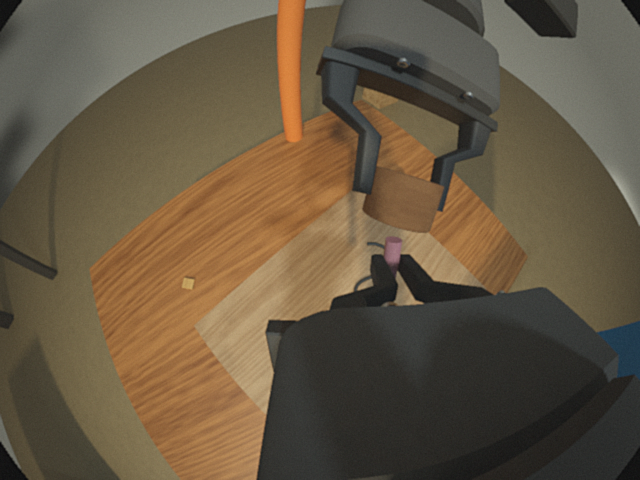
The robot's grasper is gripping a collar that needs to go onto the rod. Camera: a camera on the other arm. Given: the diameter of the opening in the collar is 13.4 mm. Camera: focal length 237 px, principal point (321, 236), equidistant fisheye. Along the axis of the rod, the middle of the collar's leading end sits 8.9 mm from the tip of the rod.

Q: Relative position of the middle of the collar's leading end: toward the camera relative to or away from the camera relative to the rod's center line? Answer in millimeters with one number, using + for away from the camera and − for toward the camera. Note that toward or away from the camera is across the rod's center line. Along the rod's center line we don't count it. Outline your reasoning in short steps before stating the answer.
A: Leading end at (396, 219), rod at (393, 239)
Gap along the axis ≈ 8.9 mm
Pushed straight on, it lands at (394, 237)
Its miss has a component of 2.1 px away from the camera
Scale that way ≈ 0.85 px/mm
Offset = 2.1 / 0.85 = 2.5 mm
So: 2.5
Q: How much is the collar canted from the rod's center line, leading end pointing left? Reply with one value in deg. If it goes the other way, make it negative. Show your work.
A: Leading end at (396, 219)
20 mm back along its center line: (408, 175)
If it were straight, that would be at (400, 174)
The difference has a component of 8.3 px right
At about 2.32 px/mm, that's 8.3 / 2.32 = 3.6 mm
Its back end leans asin(3.6 / 20) = 10° that way, so its leading end points left
So: 10
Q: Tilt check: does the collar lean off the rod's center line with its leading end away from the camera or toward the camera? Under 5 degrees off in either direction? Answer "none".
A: toward
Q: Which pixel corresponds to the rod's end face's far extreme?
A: (394, 236)
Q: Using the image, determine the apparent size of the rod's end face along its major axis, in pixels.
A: 17 px
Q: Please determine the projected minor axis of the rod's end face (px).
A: 7 px
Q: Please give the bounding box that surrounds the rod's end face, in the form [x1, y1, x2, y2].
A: [385, 236, 402, 243]
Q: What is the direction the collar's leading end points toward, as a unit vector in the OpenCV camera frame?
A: [-0.21, 0.91, 0.35]
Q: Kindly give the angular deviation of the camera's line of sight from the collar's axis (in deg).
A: 78 degrees
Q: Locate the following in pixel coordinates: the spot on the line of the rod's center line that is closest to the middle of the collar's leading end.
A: (396, 220)
